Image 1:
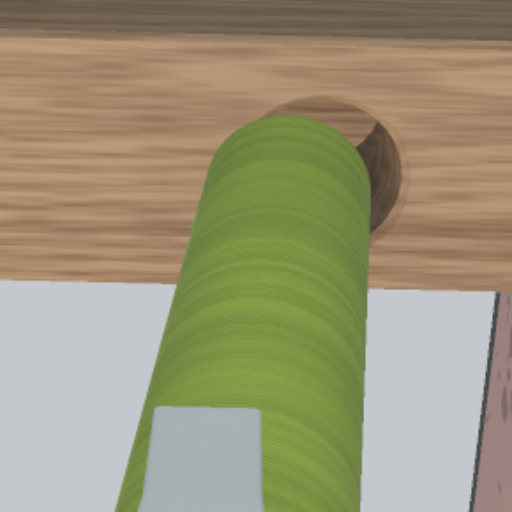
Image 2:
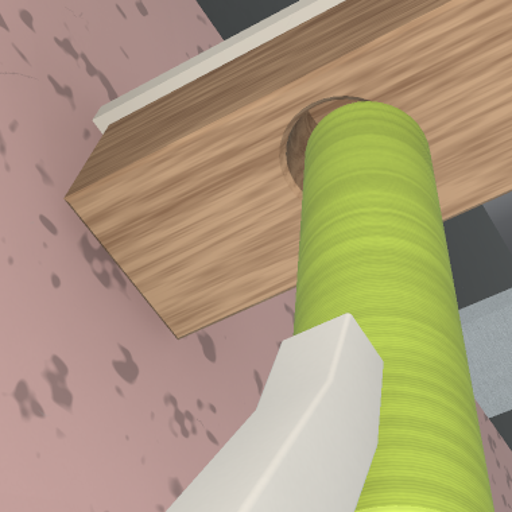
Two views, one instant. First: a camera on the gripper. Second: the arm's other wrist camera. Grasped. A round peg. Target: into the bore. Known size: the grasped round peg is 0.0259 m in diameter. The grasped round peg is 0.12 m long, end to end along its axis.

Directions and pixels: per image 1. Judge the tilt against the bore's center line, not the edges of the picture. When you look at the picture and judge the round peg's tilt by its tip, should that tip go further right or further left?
The tip should go further left.
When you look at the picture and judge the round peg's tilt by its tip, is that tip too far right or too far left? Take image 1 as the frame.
The tip is too far right.
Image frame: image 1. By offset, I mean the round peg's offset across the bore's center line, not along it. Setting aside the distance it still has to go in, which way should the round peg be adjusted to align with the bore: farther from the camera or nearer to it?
Farther
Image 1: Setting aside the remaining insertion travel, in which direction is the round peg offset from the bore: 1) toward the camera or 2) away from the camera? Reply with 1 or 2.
1
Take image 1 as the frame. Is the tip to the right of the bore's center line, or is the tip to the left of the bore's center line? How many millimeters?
Left, 5 mm
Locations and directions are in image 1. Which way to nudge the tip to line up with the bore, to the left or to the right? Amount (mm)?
Right, 5 mm
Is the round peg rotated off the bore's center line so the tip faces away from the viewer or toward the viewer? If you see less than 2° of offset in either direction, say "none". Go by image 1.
none
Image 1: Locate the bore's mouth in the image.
(320,181)
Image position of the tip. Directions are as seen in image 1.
(288,188)
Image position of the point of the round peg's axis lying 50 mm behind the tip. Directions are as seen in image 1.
(263,355)
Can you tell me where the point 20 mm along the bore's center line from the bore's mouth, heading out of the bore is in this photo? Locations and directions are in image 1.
(325,240)
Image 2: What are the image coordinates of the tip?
(367,157)
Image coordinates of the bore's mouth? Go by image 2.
(347,159)
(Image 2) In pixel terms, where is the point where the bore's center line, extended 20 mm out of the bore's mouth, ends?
(339,205)
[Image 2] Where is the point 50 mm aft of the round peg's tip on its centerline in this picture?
(374,280)
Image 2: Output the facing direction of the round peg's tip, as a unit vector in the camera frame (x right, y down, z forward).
[-0.07, -0.55, 0.83]
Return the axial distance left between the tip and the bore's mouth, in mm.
3 mm
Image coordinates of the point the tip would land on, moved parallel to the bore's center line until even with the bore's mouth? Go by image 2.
(368,150)
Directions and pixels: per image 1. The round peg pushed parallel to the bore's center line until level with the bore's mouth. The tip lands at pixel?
(288,179)
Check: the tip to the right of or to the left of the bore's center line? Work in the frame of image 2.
Right
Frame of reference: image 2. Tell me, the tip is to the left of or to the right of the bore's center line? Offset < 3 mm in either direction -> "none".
Right
